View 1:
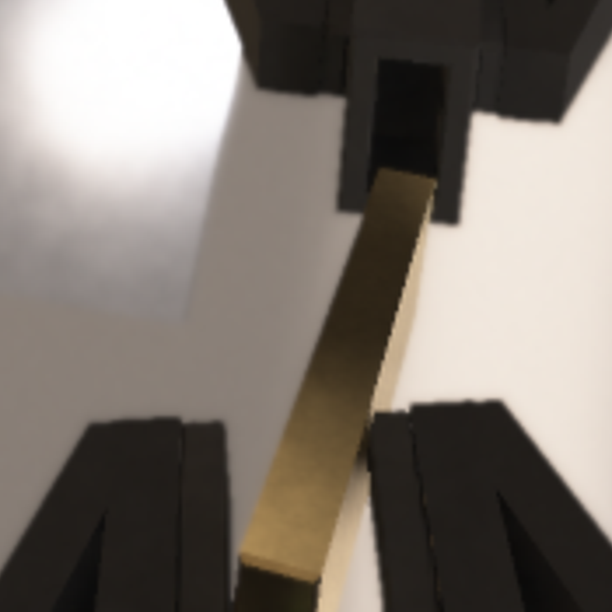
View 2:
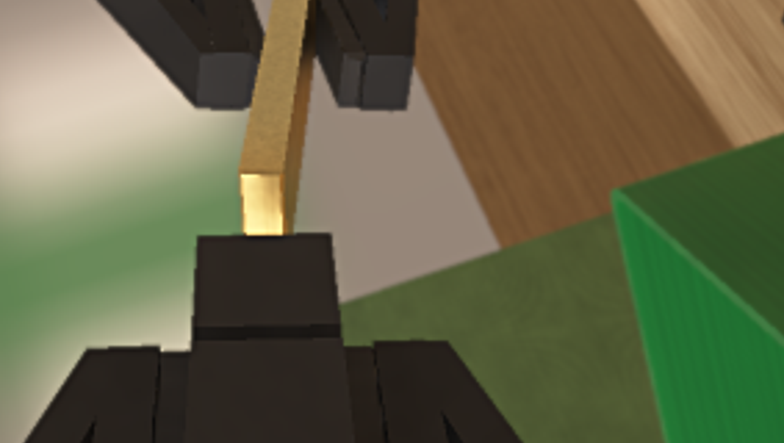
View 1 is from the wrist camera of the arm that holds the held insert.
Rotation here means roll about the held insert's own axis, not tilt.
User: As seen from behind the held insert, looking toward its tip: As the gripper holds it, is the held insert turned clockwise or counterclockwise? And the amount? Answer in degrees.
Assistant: 9.4° clockwise
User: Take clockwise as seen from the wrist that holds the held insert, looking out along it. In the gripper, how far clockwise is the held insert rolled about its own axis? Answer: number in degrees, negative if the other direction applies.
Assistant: 9.4
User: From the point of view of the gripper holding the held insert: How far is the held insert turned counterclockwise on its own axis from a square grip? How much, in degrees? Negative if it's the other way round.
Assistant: -9.4
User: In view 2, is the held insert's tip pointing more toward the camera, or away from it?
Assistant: toward
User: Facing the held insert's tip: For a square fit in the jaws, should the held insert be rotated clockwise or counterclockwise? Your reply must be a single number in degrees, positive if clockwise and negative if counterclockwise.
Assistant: 9.4
